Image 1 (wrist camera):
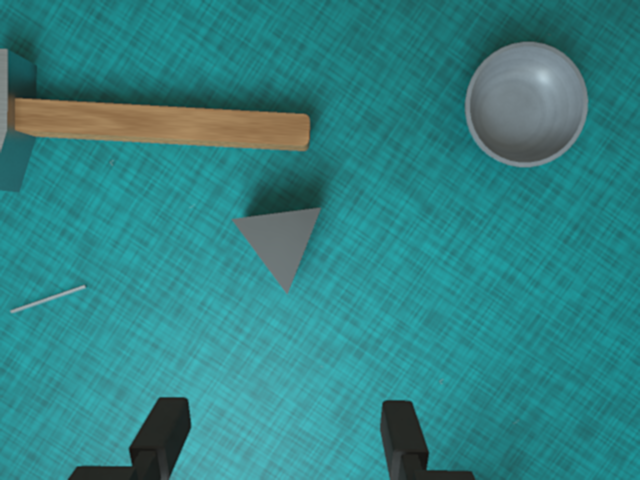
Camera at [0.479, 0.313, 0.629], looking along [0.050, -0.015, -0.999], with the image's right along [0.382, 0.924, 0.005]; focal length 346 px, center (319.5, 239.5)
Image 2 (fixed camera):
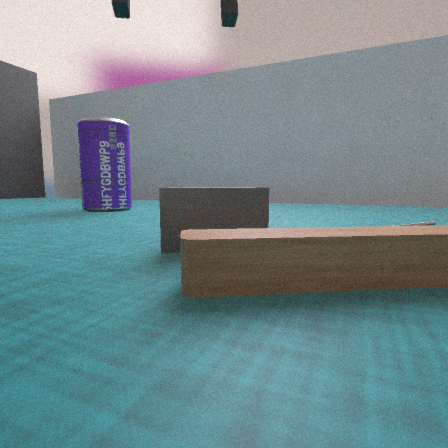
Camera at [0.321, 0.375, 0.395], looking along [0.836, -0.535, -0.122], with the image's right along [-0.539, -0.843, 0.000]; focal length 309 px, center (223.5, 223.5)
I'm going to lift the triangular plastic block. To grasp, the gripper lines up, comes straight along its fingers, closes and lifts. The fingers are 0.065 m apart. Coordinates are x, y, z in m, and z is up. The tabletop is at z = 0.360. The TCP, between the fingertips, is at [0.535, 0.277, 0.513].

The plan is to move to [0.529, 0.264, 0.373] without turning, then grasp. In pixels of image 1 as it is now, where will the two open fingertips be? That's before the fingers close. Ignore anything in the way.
[239, 307] and [326, 309]

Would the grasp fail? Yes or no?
Yes
